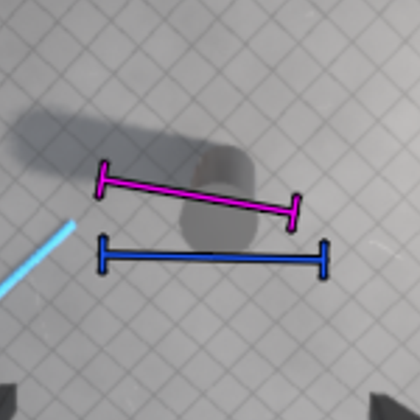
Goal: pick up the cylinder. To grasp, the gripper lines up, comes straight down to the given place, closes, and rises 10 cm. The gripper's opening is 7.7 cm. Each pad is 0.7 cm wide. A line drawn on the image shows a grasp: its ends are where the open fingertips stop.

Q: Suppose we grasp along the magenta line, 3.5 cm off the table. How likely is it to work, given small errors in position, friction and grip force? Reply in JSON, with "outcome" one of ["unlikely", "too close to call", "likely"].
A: {"outcome": "likely"}
